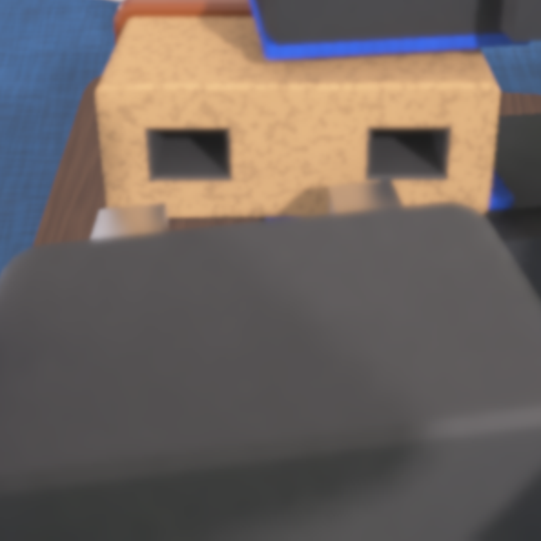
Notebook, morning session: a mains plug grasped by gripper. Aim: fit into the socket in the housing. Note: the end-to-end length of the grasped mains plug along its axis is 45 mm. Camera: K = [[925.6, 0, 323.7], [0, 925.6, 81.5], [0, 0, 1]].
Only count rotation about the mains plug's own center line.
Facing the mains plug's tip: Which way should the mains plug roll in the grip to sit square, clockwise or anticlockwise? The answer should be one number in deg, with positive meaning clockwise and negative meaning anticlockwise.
-7
